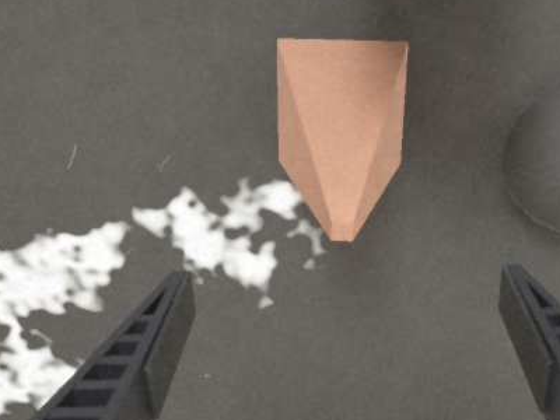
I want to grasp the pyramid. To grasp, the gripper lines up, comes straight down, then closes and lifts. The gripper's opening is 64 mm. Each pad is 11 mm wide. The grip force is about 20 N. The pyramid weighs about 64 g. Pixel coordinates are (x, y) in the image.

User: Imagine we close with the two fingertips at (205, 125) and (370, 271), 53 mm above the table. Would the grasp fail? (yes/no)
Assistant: yes
